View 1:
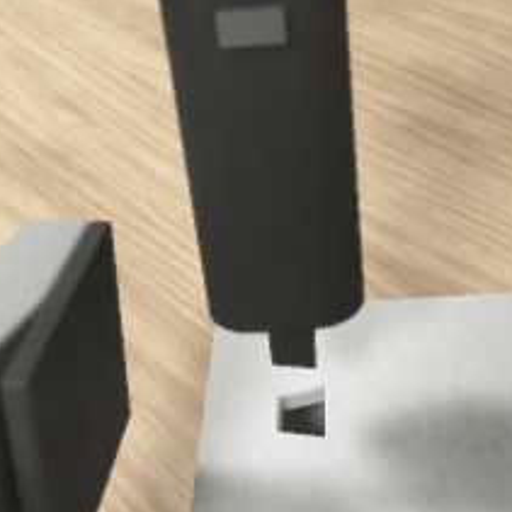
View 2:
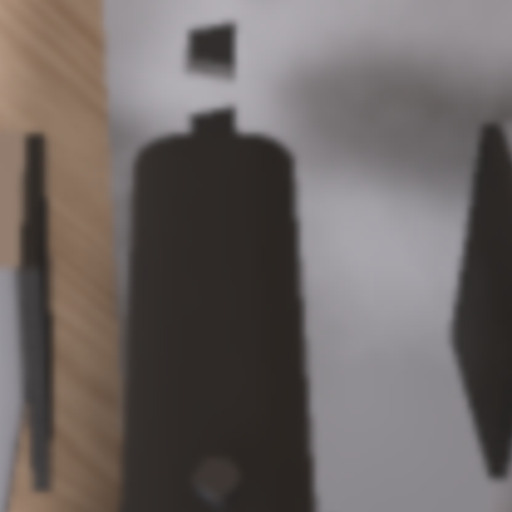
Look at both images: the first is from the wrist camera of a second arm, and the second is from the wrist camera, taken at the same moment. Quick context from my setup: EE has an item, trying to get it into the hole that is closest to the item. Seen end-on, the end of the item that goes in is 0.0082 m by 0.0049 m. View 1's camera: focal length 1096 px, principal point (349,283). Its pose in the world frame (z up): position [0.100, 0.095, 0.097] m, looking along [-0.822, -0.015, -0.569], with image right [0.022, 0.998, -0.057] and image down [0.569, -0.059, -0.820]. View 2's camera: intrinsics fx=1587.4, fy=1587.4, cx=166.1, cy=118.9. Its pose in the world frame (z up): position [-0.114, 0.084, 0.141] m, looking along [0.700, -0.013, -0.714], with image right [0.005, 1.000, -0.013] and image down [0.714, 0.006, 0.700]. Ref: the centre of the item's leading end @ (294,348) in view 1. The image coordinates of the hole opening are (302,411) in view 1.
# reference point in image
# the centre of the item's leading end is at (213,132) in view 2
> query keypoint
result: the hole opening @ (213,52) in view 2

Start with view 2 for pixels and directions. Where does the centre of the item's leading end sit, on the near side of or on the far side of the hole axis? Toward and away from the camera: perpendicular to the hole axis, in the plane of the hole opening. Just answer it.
Far side
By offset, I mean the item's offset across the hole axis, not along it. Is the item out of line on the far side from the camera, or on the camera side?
On the far side from the camera, 2 mm.
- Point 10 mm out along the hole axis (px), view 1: (295,344)
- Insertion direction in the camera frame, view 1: [0.06, 0.82, 0.57]
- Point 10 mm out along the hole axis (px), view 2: (213,116)
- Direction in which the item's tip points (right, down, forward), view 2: [0.01, -0.70, 0.71]
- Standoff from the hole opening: 11 mm
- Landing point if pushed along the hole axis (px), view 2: (212,63)
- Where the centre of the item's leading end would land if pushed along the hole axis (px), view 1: (302,420)
